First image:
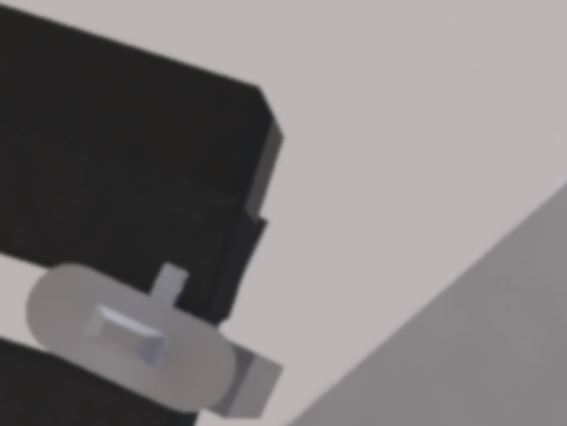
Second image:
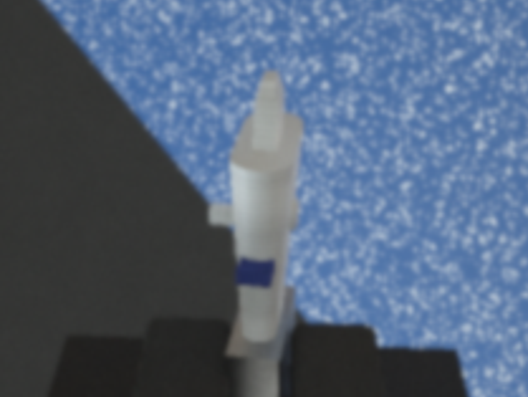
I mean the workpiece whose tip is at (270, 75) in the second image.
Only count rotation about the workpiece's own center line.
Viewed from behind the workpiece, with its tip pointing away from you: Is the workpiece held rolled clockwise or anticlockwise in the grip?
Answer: anticlockwise
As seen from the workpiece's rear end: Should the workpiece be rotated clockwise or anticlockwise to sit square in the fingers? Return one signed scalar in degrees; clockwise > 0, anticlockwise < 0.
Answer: +7.4
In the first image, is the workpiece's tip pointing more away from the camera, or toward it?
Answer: toward
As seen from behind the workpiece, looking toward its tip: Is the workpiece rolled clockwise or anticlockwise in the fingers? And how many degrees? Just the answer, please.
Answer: anticlockwise, 7.4°
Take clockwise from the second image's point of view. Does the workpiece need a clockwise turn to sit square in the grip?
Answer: no
